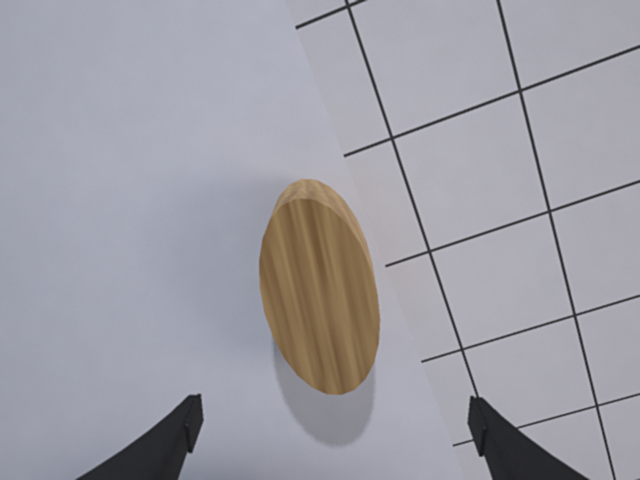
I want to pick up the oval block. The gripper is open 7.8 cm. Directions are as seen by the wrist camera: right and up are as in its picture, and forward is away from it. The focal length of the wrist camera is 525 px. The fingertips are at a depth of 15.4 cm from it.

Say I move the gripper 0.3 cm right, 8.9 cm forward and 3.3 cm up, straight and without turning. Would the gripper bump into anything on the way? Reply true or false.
true
